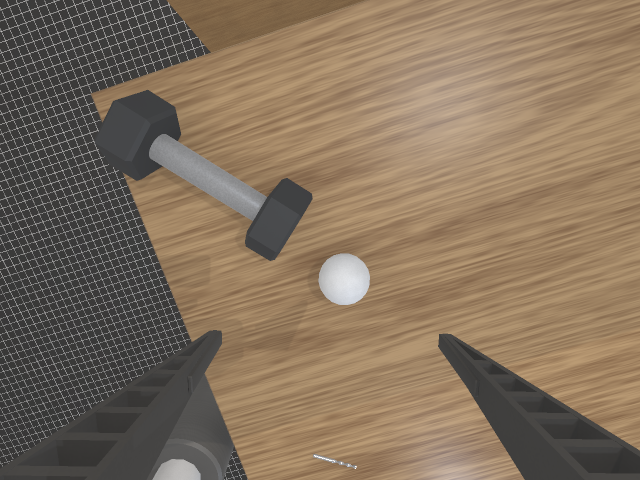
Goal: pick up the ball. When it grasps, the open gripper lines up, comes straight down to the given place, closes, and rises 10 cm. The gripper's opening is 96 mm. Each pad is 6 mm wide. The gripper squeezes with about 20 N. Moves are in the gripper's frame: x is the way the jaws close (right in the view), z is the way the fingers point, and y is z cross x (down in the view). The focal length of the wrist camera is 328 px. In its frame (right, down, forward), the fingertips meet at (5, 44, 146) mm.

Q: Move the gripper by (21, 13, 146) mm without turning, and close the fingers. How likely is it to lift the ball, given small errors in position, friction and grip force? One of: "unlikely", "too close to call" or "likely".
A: too close to call

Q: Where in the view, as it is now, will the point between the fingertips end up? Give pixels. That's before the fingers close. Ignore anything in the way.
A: (348, 274)

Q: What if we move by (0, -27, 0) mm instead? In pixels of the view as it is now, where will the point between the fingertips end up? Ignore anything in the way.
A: (331, 279)

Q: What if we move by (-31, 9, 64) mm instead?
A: (277, 303)
